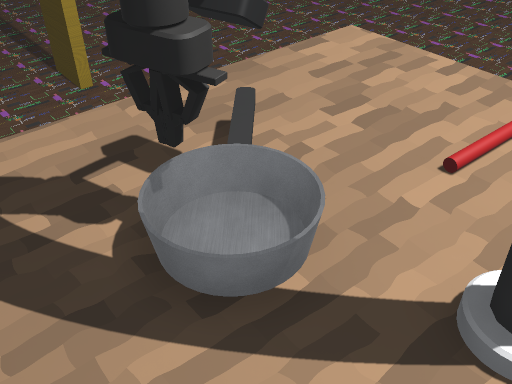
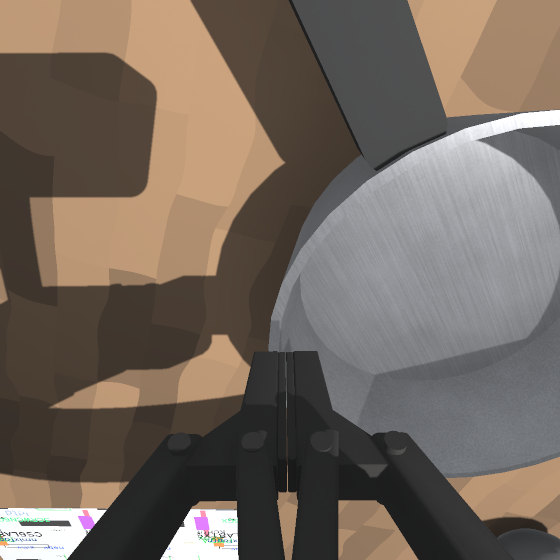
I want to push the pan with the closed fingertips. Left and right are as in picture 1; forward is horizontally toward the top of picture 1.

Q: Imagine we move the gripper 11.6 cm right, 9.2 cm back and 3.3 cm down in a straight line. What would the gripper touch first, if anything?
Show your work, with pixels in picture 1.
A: Path of the gripper's tip: (171, 141) to (312, 242)
Height above the table: 7.0 cm to 3.7 cm
After 13.1 cm, a finger hits the pan at (303, 229).
Answer: The pan
